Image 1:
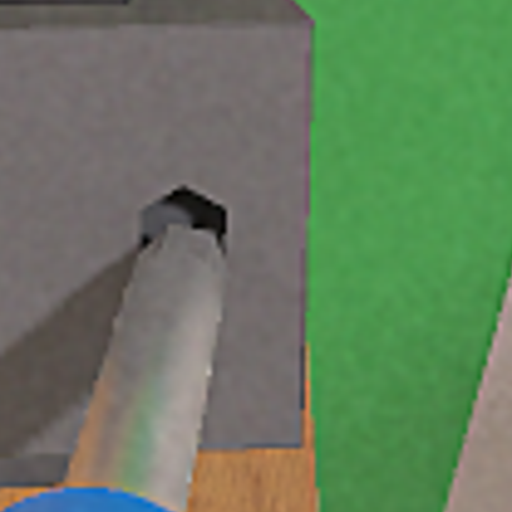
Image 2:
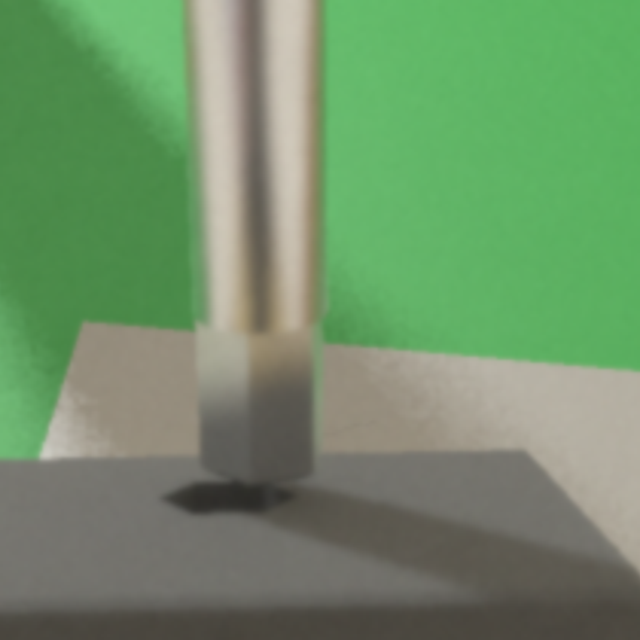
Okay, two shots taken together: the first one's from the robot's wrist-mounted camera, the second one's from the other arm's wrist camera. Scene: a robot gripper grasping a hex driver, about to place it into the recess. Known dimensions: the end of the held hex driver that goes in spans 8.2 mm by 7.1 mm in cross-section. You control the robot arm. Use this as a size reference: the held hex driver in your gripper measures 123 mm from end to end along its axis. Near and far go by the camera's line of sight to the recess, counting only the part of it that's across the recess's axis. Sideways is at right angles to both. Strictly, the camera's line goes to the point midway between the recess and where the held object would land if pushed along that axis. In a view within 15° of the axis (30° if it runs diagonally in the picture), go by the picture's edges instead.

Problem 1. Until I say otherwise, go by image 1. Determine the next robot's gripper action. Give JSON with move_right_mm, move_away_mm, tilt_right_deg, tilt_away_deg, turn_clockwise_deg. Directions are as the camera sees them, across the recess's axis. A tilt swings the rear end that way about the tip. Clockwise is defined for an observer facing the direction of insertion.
{"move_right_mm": 0.9, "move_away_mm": -2.0, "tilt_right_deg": 10, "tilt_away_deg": 5, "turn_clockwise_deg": 19}
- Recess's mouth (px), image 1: (182, 232)
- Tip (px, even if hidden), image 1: (184, 263)
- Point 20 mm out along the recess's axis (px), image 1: (212, 302)
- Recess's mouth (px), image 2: (228, 496)
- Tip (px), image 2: (262, 462)
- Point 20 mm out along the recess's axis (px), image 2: (223, 179)
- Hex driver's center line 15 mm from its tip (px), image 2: (258, 231)
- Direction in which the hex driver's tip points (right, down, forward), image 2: [0.02, 0.96, 0.27]
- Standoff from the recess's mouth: 2.2 mm
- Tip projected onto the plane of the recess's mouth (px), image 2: (263, 496)
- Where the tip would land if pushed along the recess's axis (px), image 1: (181, 255)
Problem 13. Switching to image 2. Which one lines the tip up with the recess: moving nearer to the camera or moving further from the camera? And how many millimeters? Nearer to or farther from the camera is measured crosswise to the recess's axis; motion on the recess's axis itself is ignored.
0.1 mm further
